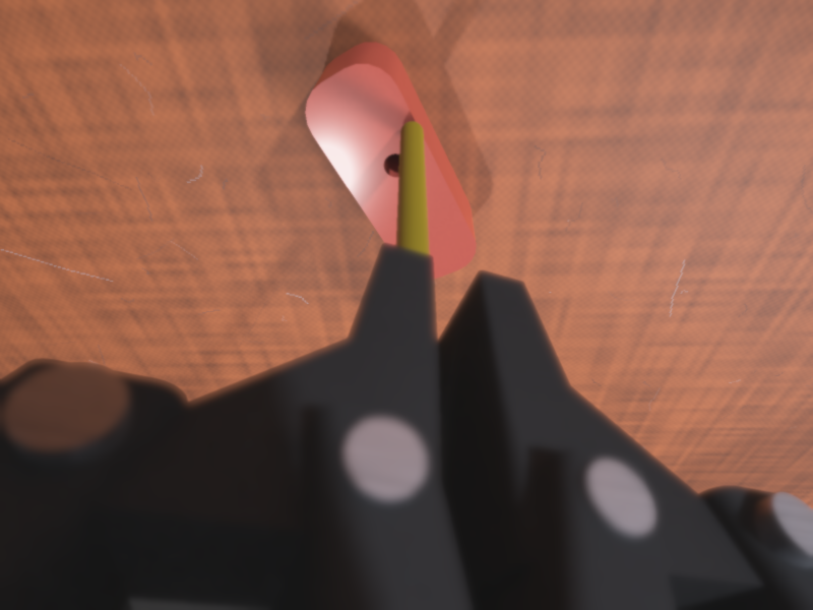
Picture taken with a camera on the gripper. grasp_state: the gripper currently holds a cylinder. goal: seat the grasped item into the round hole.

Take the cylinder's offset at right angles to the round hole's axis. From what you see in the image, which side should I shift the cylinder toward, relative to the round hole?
The left
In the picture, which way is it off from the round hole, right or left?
right
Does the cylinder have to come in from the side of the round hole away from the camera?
No
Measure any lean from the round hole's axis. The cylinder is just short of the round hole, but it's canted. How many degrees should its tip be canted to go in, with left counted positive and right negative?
-2°
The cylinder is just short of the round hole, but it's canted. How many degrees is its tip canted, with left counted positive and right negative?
+2°
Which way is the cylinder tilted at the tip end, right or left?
Left
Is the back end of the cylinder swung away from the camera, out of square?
Yes
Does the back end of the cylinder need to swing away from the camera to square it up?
No
